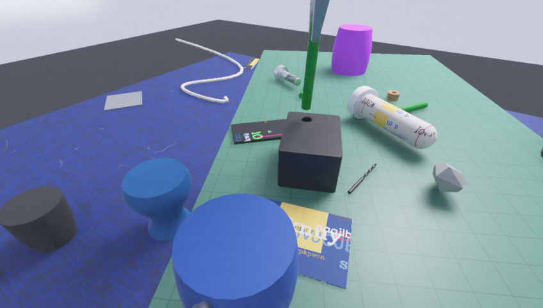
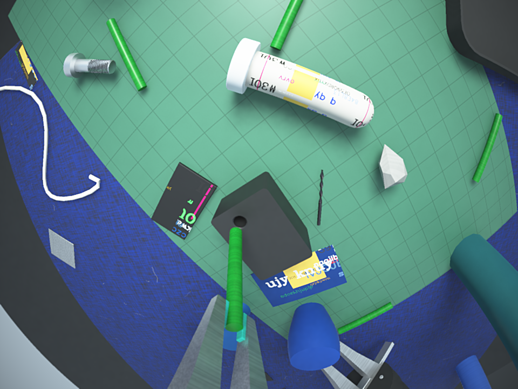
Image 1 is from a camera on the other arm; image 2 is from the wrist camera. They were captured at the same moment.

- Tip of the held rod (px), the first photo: x=305, y=107
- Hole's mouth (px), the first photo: x=306, y=119
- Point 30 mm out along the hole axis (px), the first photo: x=309, y=87
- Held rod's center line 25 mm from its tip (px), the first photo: x=308, y=82
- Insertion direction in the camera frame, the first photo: [0.00, 0.81, 0.59]
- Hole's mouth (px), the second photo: x=239, y=222
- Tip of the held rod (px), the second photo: x=235, y=232
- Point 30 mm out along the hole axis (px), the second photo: x=233, y=246
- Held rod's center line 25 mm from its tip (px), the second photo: x=235, y=257
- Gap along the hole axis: 11.7 mm
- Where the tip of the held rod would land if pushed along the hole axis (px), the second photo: x=238, y=223
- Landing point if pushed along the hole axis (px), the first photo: x=304, y=119

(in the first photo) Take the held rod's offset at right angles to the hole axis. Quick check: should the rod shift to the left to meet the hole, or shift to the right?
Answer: It should shift to the right.

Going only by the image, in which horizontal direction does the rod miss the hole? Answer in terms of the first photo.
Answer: Leftward

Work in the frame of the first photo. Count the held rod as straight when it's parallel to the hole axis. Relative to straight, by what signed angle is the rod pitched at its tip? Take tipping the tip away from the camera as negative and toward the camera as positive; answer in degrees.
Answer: -9°

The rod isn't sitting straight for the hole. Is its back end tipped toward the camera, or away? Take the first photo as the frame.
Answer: Toward
